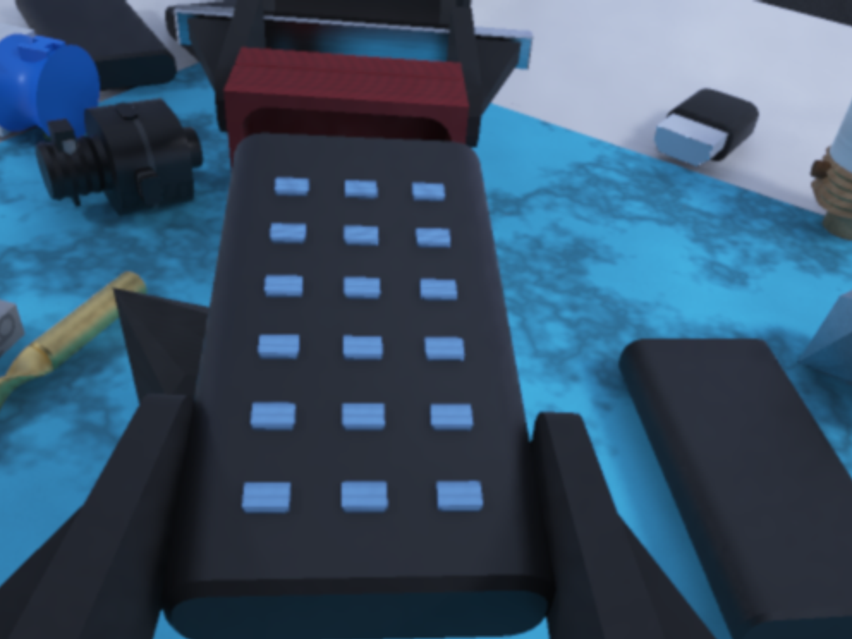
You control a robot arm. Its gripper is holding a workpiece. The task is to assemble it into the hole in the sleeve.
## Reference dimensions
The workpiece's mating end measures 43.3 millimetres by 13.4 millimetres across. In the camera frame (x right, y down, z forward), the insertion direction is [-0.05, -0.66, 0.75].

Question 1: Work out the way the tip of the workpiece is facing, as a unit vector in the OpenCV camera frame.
[-0.08, -0.76, 0.65]
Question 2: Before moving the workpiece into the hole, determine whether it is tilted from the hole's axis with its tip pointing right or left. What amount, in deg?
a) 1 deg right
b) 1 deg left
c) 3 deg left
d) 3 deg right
c
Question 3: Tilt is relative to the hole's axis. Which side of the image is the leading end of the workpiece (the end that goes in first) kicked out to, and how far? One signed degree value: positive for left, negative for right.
3°
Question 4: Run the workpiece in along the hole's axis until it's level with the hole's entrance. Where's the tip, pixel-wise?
[363, 103]
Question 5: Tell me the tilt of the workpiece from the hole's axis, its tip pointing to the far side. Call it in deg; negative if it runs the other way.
-8
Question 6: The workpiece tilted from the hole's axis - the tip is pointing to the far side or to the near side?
Near side
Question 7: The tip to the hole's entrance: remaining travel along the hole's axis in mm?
30.7 mm
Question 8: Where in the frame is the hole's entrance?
[347, 146]
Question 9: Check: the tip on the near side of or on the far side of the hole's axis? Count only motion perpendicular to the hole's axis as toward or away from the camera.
Near side
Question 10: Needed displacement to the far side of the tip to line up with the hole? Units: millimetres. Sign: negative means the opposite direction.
9.6
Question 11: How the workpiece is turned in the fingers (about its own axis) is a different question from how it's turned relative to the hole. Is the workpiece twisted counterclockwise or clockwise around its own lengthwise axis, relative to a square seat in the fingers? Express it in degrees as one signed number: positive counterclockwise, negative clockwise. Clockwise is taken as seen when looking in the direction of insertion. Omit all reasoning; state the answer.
0
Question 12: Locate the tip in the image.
[359, 167]
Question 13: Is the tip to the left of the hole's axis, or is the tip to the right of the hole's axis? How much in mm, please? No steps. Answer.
Right, 2.6 mm
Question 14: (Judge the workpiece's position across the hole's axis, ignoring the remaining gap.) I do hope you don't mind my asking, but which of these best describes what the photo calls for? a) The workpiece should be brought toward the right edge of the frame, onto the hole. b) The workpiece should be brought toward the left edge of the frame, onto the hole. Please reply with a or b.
b
